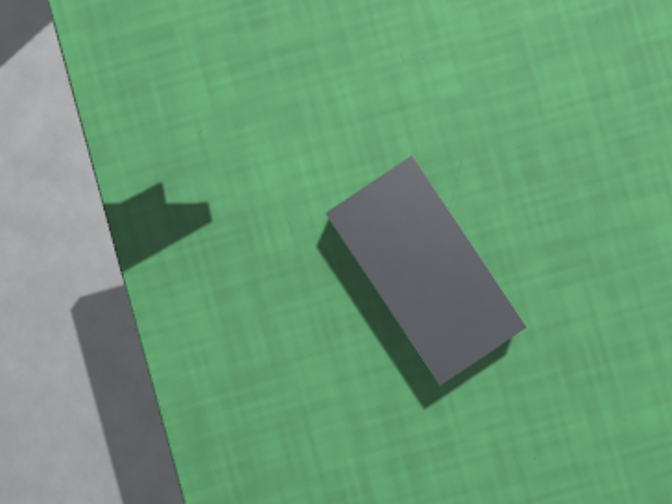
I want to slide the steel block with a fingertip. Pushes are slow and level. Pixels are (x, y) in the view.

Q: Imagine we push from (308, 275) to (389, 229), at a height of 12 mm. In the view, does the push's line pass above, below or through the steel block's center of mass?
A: Above it

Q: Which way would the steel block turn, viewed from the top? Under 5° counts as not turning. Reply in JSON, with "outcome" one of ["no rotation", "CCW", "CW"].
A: {"outcome": "CW"}
